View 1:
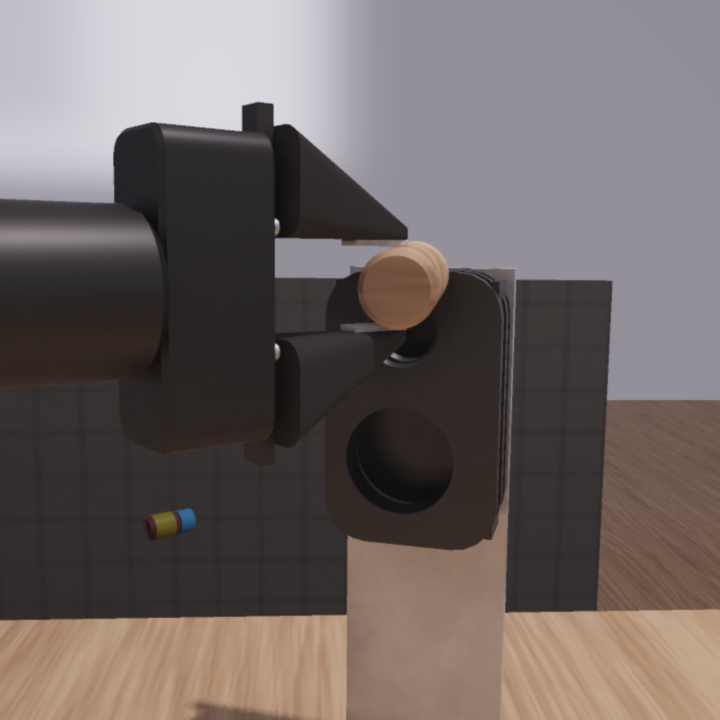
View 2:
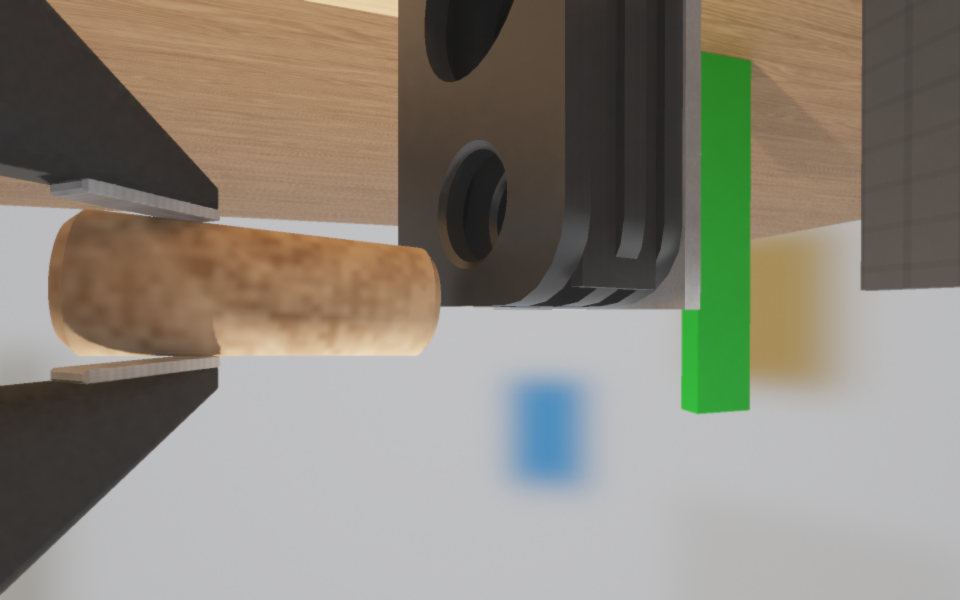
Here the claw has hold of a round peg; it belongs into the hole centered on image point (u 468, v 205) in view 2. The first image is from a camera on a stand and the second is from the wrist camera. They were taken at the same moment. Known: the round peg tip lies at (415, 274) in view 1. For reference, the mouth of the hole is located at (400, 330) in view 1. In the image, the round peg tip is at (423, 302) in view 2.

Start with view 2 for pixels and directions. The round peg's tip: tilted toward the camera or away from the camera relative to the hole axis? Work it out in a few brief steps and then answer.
If it were straight, the round peg would be seen about 63° from end-on
It's seen about 70° from end-on
Its rear end leans 70 - 63 = 7° away from the camera, so its tip points toward the camera
Answer: Toward

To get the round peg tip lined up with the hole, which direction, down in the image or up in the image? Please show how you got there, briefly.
Tip at (423, 302), hole at (468, 205)
Gap along the axis ≈ 7.7 mm
Pushed straight in, it lands at (452, 302)
Its miss has a component of 98.0 px down in the image
Scale that way ≈ 4.3 px/mm
Offset = 98.0 / 4.3 = 22.8 mm
Answer: Up

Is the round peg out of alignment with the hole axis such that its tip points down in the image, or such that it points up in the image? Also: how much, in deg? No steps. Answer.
Down, 2°

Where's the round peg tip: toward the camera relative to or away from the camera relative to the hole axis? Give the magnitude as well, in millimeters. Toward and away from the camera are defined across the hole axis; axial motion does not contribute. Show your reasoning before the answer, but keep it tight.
View 2: tip at (423, 302), hole at (468, 205)
View 1: tip at (415, 274), hole at (400, 330)
Let g be the gap along the axis, d the offset away from view 2's camera, and s the offset downward in view 2
s ≈ 22.8 mm
In view 2 it looks 7.0 mm out along the axis: 0.85 g + 0.53 d - 0.07 s = 7.0
In view 1 it looks -12.9 mm out along the axis: 0.24 g - 0.83 d - 0.51 s = -12.9
Solving: g = 7.8 mm, d = 3.8 mm
Answer: Away, 3.8 mm

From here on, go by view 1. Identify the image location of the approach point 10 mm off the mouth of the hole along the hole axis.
(394, 333)

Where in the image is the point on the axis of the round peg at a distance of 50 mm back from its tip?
(401, 286)

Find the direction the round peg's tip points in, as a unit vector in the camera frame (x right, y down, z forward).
[0.15, -0.17, 0.97]

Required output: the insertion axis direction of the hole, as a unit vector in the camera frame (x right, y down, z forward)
[0.27, -0.12, 0.95]

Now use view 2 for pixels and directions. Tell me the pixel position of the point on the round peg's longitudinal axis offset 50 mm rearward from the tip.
(159, 287)

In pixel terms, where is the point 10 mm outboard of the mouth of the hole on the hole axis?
(429, 199)

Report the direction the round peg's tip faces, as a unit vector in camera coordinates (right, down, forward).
[0.88, 0.04, 0.47]

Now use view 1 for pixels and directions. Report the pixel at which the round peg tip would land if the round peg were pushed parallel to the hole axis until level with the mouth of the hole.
(420, 273)
